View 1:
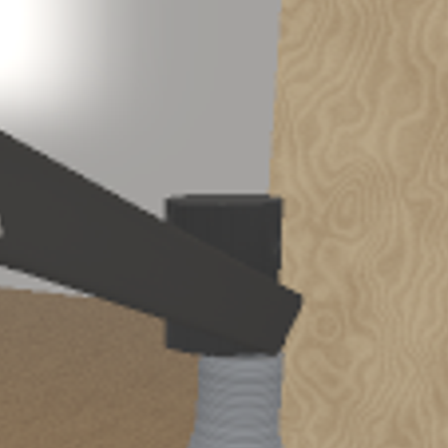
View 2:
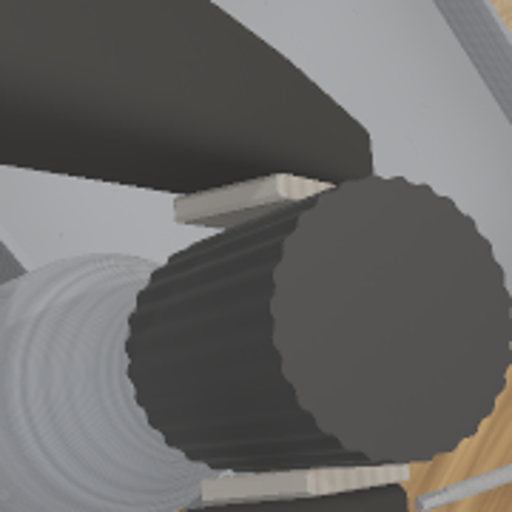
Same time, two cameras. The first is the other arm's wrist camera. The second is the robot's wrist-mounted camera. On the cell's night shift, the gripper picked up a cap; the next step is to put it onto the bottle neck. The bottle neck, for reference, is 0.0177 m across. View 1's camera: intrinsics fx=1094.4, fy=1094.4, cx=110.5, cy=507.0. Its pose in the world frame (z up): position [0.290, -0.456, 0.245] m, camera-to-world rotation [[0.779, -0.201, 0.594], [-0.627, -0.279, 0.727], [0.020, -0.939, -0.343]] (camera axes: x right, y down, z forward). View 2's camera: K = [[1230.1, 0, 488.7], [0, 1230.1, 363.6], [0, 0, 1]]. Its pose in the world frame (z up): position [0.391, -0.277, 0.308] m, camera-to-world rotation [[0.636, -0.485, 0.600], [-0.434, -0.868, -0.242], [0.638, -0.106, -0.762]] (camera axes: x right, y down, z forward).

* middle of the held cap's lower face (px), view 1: (220, 343)
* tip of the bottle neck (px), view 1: (242, 350)
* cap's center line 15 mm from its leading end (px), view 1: (221, 270)
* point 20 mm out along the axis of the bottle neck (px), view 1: (248, 253)
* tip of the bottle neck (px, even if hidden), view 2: (273, 354)
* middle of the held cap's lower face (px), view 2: (239, 354)
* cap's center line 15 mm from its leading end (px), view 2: (314, 337)
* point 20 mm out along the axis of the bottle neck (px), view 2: (385, 329)
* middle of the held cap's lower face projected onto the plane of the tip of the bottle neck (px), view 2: (231, 356)
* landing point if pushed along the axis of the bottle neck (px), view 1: (219, 351)
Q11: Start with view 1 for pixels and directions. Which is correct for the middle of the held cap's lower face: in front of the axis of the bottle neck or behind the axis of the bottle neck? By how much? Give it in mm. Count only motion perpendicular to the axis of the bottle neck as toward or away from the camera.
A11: 1.5 mm in front
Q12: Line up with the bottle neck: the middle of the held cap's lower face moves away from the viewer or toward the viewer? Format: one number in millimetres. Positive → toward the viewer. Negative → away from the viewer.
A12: -1.5
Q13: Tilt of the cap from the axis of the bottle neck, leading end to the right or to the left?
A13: right
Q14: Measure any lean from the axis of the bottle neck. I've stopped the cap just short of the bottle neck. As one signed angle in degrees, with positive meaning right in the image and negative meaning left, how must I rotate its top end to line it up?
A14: 2°
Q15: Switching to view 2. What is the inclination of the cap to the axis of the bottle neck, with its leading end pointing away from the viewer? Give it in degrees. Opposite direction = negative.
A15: +2
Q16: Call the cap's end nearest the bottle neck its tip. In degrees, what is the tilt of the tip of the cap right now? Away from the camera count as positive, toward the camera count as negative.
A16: +2°
